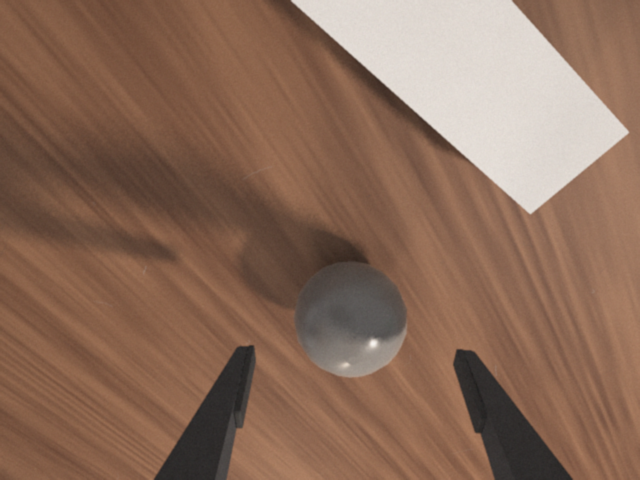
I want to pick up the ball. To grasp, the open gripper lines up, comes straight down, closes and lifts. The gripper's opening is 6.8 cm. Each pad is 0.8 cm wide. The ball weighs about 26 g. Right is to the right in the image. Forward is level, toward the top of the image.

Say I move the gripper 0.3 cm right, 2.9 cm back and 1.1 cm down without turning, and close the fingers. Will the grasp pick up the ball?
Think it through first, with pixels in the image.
Open fingertips: [272, 384] and [442, 387]
Their height above the table: 3.1 cm
Way in: clear.
Between the pads: nothing. They close 0.4 cm to the side of it.
Answer: No

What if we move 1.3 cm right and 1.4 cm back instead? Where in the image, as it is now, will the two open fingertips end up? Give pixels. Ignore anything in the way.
[294, 380] and [484, 384]

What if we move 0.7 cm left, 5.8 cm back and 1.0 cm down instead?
[253, 430] and [409, 433]
